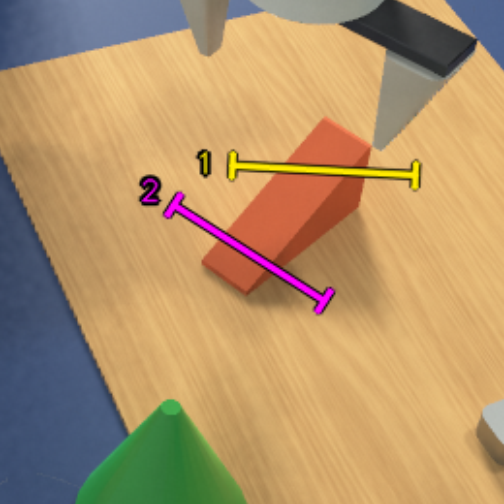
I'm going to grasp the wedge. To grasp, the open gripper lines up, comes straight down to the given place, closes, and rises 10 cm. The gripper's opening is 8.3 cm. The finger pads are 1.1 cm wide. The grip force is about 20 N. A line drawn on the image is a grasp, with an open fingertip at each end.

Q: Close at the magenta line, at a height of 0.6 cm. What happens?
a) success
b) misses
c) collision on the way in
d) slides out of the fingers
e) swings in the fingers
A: a
